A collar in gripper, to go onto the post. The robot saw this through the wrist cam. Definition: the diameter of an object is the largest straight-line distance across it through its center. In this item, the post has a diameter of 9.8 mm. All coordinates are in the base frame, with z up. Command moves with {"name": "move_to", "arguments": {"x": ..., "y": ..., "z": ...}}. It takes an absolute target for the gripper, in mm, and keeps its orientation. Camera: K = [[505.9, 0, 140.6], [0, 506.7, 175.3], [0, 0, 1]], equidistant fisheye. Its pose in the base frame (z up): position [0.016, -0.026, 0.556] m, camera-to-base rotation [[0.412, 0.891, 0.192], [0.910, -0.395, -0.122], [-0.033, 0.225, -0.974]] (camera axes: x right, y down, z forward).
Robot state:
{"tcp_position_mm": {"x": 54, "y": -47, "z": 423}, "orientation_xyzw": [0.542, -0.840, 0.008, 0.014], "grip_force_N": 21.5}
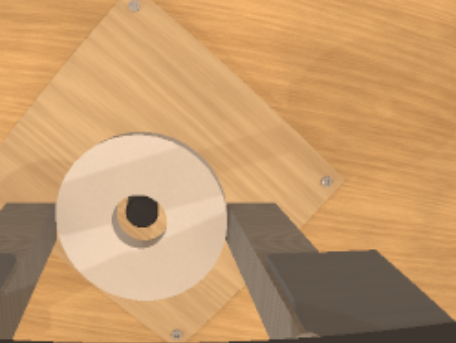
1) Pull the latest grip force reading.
21.5 N
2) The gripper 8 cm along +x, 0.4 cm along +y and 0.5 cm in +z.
{"name": "move_to", "arguments": {"x": 134, "y": -43, "z": 428}}
